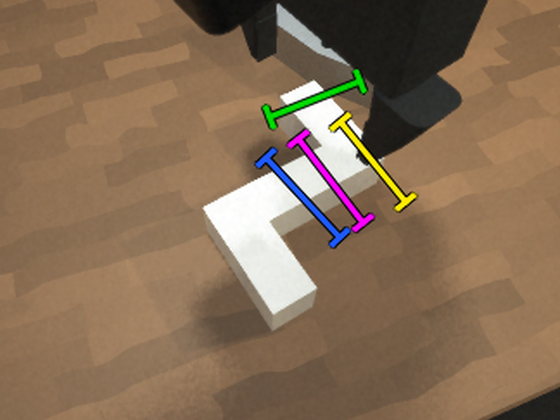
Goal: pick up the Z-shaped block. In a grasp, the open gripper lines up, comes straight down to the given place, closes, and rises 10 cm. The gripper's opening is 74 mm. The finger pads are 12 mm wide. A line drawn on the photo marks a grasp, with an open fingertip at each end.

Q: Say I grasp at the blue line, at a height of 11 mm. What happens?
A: It's held firmly, and lifts cleanly.
